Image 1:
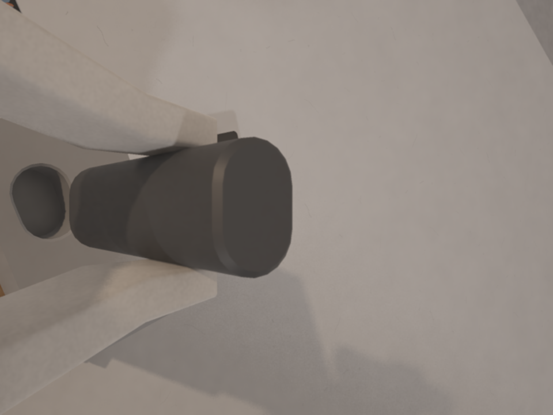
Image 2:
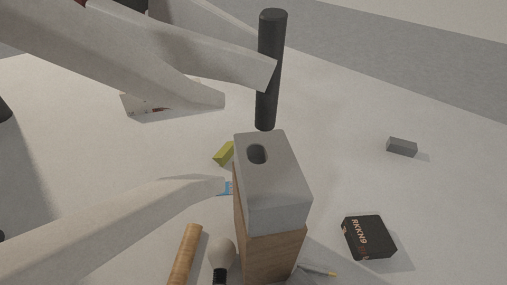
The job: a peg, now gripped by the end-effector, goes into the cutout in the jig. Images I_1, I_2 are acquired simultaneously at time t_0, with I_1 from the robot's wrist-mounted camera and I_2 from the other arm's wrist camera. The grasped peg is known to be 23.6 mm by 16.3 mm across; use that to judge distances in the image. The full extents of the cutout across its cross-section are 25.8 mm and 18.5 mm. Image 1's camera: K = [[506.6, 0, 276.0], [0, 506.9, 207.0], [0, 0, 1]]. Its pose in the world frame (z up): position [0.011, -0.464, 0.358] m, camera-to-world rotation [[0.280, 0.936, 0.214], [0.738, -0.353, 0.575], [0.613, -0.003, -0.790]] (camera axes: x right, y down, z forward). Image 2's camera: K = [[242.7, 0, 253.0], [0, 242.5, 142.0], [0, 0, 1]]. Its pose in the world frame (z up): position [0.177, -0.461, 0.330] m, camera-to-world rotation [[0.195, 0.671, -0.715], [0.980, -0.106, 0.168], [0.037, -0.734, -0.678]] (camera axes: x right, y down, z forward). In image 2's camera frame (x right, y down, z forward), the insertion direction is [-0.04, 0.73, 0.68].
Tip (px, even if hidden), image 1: (97, 207)
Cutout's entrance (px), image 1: (46, 202)
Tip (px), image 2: (265, 123)
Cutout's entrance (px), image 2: (257, 153)
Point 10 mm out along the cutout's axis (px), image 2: (257, 145)
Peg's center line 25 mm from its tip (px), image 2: (267, 96)
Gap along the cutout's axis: 37.3 mm
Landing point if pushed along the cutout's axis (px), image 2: (262, 155)
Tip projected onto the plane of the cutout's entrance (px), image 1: (61, 207)
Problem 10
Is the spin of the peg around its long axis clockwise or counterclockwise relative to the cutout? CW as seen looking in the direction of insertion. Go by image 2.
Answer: Clockwise
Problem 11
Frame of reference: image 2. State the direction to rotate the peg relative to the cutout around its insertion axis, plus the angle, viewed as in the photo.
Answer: counterclockwise, 21°
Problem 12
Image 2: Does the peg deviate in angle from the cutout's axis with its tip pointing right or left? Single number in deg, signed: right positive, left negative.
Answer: 0
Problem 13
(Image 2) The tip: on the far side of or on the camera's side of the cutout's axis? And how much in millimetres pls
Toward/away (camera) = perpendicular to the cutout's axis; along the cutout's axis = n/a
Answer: 2.2 mm to the camera's side
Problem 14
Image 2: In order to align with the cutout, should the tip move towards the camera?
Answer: No
